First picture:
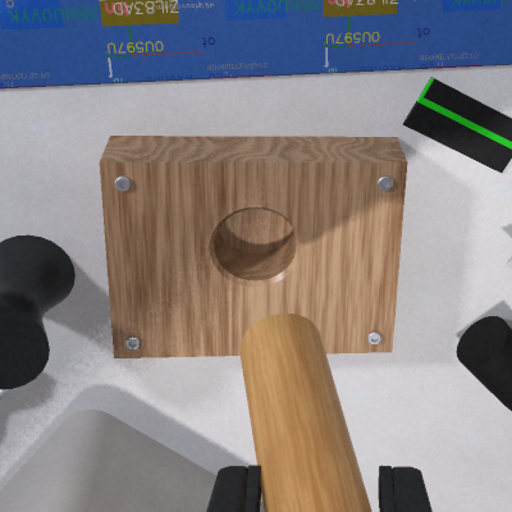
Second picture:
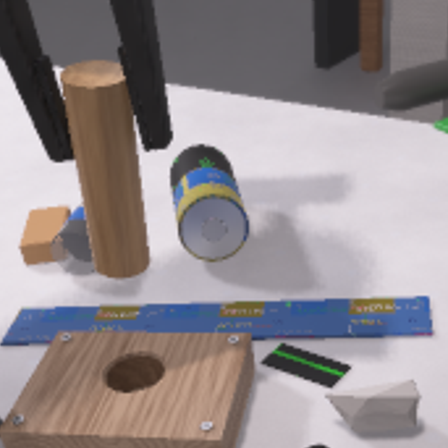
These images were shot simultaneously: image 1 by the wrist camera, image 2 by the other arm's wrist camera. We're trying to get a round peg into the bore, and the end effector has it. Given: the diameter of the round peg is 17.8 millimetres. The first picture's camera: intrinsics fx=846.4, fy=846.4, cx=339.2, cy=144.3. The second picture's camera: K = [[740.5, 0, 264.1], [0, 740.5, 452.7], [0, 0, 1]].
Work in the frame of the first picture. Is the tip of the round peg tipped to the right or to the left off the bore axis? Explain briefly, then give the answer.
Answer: Tip at (281, 346)
30 mm back along its center line: (304, 452)
If it were straight, that would be at (285, 446)
The difference has a component of 18.7 px to the right
At about 5.45 px/mm, that's 18.7 / 5.45 = 3.4 mm
Its tail end leans asin(3.4 / 30) = 7° that way, so its tip points to the left
=> Left

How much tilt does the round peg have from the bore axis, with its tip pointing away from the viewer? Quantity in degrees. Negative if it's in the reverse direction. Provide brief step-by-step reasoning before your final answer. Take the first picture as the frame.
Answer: If it were straight, the round peg would be seen about 36° from end-on
It's seen about 40° from end-on
Its tail end leans 40 - 36 = 4° away from the viewer, so its tip points toward the viewer
=> -4
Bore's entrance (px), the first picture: (255, 247)
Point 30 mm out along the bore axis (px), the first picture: (255, 313)
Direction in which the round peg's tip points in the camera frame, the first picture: [-0.20, -0.44, 0.88]
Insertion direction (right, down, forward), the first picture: [-0.09, -0.39, 0.92]
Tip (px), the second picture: (122, 262)
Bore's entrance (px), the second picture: (134, 371)
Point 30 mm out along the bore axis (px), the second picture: (115, 299)
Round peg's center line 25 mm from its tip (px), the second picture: (111, 188)
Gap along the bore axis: 43.3 mm
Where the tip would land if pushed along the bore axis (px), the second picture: (149, 371)
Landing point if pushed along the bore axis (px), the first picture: (276, 246)

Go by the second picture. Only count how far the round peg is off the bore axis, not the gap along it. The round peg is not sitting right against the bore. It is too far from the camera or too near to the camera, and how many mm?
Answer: Too near to the camera, by 1.8 mm.

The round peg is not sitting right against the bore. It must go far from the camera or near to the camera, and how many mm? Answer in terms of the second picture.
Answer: Far from the camera, by 1.8 mm.
